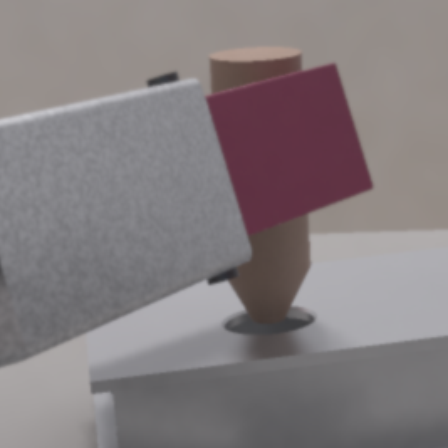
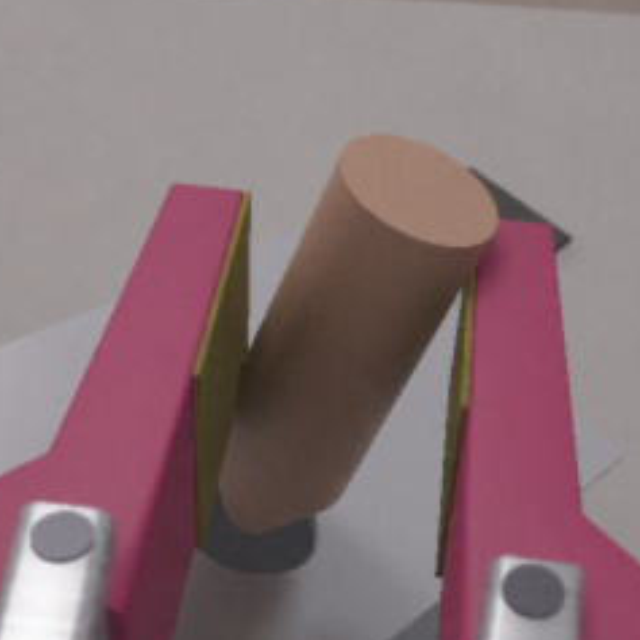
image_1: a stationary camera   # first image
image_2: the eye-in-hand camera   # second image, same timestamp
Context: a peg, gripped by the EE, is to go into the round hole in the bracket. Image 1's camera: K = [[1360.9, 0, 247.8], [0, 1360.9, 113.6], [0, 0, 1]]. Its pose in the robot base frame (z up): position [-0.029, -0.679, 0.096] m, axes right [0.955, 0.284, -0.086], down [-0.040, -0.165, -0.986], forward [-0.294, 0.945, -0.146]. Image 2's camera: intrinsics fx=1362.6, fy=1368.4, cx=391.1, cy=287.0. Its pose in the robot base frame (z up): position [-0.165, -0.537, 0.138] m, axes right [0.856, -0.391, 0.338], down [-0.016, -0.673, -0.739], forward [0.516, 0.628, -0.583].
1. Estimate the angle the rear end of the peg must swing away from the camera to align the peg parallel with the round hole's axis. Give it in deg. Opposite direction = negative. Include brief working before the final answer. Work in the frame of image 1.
If it were straight, the peg would be seen about 73° from end-on
It's seen about 71° from end-on
Its rear end leans 73 - 71 = 2° towards the camera, so its tip points away from the camera
Final answer: 2
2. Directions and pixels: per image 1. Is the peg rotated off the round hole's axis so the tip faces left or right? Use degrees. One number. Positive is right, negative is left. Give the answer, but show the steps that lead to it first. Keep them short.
Tip at (268, 318)
30 mm back along its center line: (260, 156)
If it were straight, that would be at (254, 155)
The difference has a component of 6.0 px right
At about 5.63 px/mm, that's 6.0 / 5.63 = 1.1 mm
Its rear end leans asin(1.1 / 30) = 2° that way, so its tip points left
Final answer: -2
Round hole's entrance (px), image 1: (269, 319)
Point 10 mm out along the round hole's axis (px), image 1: (264, 266)
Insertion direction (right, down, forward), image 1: [0.09, 0.99, 0.15]
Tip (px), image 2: (250, 512)
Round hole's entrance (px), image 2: (250, 513)
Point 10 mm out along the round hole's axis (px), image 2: (275, 455)
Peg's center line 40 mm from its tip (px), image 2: (385, 254)
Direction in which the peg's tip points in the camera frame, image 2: [-0.39, 0.72, 0.58]
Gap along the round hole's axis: 0.3 mm
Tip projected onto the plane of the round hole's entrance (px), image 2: (249, 514)
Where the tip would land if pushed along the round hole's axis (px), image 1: (268, 319)
